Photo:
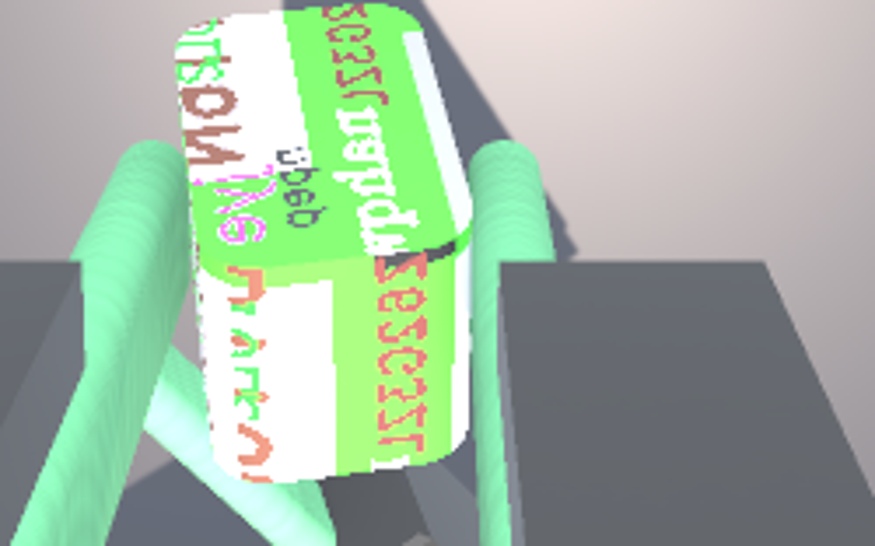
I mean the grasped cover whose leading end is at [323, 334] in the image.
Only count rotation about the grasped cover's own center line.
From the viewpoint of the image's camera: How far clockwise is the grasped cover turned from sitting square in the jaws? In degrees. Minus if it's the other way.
-10

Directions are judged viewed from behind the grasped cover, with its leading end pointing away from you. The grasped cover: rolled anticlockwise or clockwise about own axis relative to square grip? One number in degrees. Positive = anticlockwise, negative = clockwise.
+10

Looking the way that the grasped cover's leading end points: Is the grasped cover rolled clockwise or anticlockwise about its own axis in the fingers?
Anticlockwise

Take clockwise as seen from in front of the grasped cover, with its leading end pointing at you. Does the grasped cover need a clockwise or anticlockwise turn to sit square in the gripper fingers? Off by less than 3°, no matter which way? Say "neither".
Anticlockwise
